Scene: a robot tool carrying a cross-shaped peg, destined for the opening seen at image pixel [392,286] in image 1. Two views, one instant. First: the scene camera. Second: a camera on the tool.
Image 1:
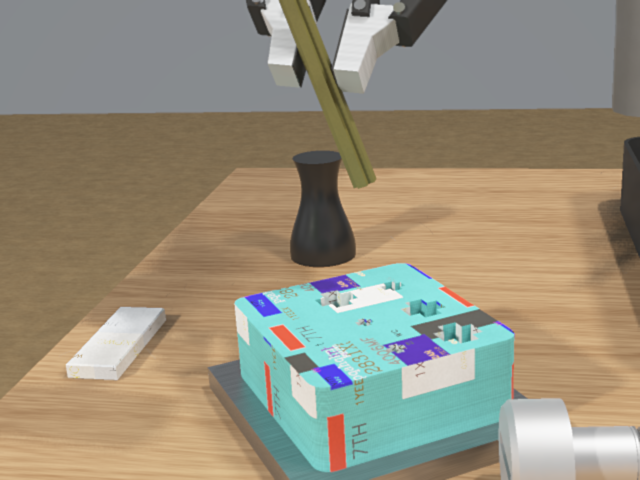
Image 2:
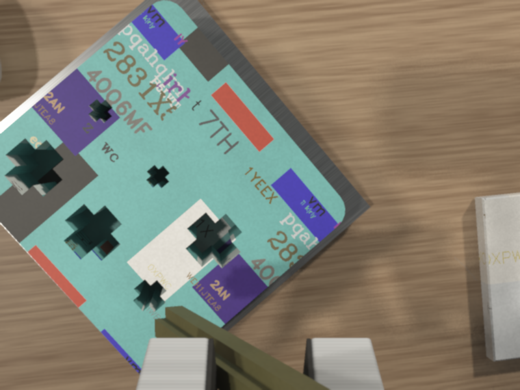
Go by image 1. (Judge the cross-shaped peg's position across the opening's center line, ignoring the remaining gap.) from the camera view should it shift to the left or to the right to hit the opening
to the right
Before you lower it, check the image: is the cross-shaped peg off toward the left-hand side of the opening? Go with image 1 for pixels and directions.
Yes
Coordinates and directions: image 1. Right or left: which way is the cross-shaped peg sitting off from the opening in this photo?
left
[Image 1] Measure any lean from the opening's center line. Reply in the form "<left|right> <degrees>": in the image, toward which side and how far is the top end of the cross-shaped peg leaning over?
left 19
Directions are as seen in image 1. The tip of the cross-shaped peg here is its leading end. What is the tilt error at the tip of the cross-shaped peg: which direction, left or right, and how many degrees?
Right, 19°
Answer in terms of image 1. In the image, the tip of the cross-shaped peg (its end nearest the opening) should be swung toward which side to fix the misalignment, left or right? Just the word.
left
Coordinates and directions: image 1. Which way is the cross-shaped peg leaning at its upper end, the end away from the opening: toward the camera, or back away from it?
Back away from it
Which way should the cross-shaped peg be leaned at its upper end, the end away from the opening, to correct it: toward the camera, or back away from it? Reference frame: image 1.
Toward the camera
